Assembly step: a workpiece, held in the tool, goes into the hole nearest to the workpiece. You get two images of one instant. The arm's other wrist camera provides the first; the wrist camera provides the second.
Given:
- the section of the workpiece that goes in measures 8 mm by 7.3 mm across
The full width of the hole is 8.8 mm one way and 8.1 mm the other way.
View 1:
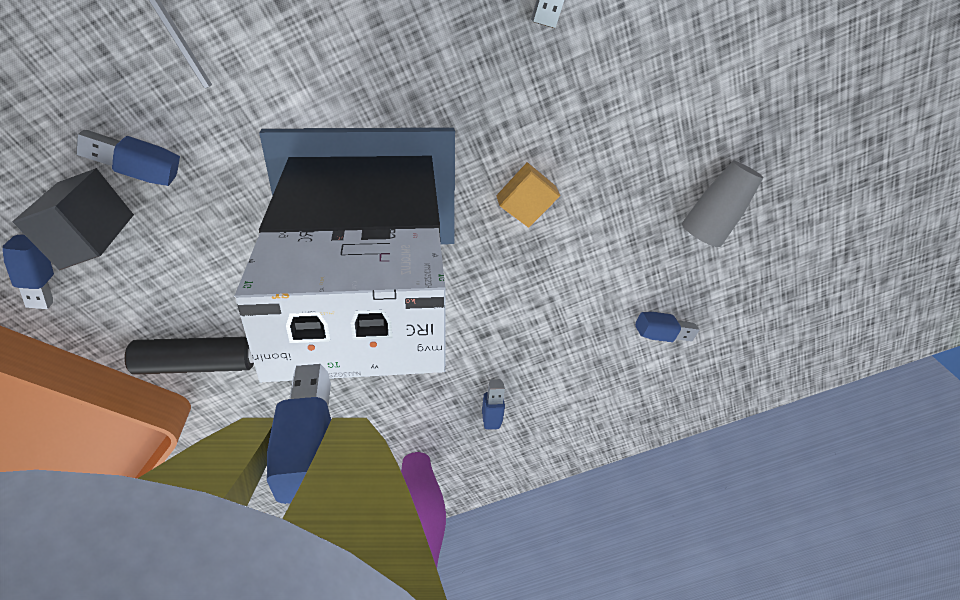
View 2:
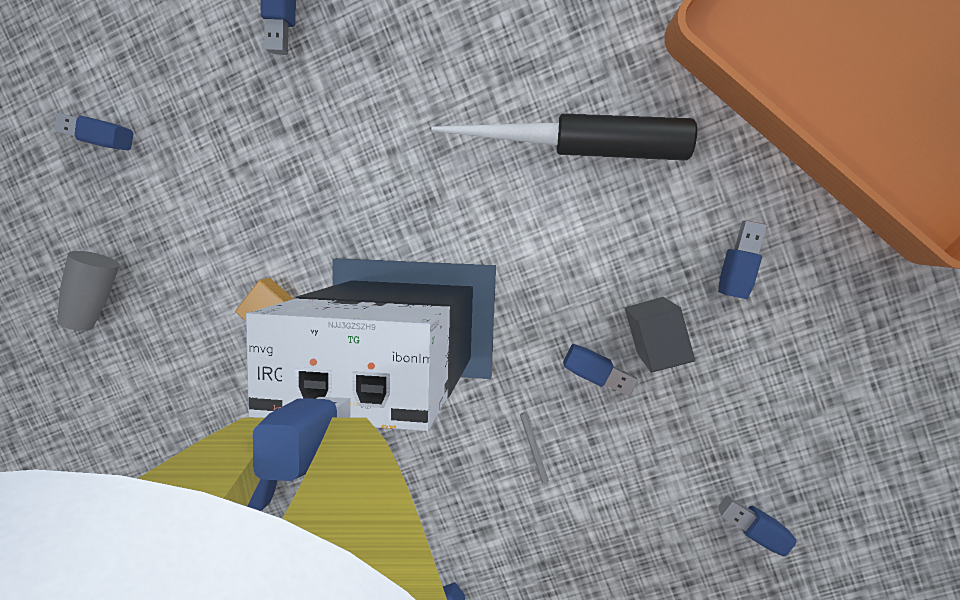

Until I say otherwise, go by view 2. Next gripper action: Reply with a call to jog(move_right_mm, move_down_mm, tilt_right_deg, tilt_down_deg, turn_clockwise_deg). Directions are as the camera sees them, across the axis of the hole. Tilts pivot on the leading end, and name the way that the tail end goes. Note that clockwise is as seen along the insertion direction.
jog(3.3, -0.2, 0, 4, 2)
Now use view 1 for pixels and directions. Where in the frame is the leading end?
(311, 374)
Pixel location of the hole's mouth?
(307, 327)
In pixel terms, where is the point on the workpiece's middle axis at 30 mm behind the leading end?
(295, 488)
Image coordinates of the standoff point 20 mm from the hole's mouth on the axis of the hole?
(296, 381)
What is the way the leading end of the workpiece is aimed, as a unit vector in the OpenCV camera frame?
[-0.12, -0.65, 0.75]
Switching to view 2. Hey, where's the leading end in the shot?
(335, 411)
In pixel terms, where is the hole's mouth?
(371, 389)
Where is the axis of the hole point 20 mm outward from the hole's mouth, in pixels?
(345, 414)
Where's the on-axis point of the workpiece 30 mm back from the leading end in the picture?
(275, 452)
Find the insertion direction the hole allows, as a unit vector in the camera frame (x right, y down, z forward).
[0.12, -0.14, 0.98]
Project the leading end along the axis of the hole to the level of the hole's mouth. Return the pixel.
(359, 390)
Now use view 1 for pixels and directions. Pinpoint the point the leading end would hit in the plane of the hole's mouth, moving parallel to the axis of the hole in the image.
(320, 326)
